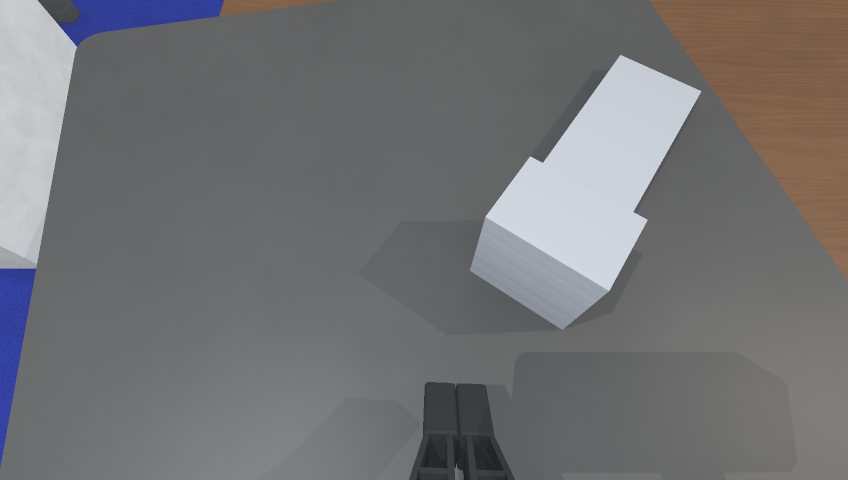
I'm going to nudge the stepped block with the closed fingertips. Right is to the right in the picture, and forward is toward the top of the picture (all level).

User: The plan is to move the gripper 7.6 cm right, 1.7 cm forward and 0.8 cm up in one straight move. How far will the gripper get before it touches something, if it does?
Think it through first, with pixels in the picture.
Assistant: Path of the gripper's tip: [454, 399] to [714, 336]
Height above the table: 2.2 cm to 3.0 cm
Nothing is in the way.
Answer: All the way

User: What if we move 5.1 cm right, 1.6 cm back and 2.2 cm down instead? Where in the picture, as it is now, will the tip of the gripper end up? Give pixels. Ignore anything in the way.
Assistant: [607, 460]

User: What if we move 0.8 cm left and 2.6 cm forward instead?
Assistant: [425, 314]

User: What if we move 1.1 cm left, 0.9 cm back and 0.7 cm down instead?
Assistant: [418, 432]
